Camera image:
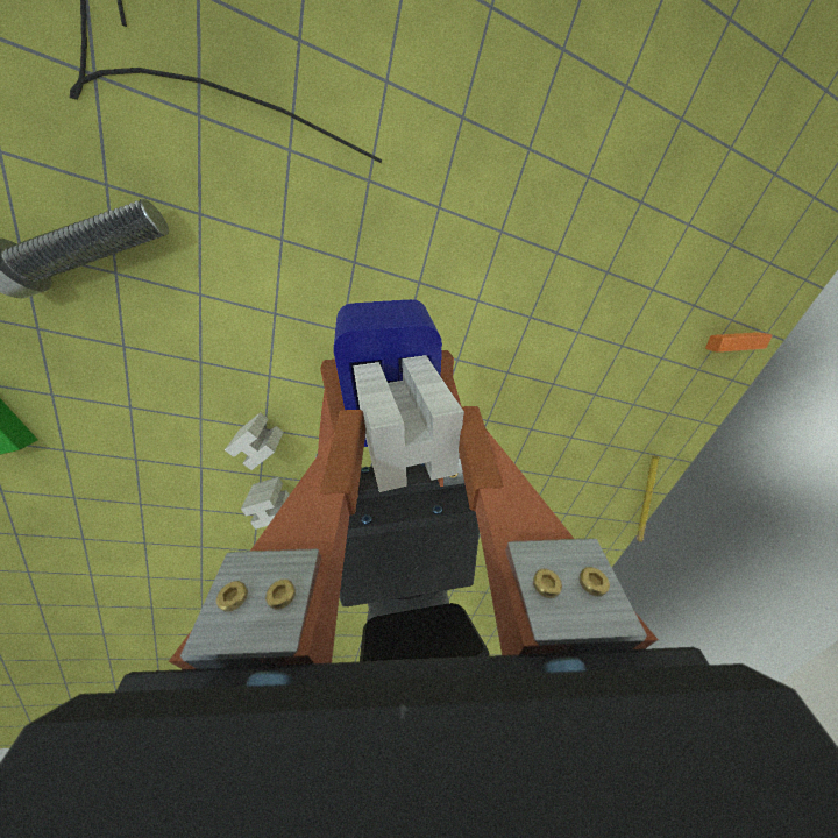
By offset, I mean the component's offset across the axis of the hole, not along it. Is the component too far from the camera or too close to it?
Too close to the camera, by 2.3 mm.
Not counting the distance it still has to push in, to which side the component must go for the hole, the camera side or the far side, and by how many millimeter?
To the far side, 2.3 mm.
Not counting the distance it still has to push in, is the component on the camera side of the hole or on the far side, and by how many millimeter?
On the camera side, 2.3 mm.
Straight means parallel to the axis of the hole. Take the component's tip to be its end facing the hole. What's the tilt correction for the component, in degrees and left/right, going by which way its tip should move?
7° right
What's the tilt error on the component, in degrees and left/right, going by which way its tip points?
7° left
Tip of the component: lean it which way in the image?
Right
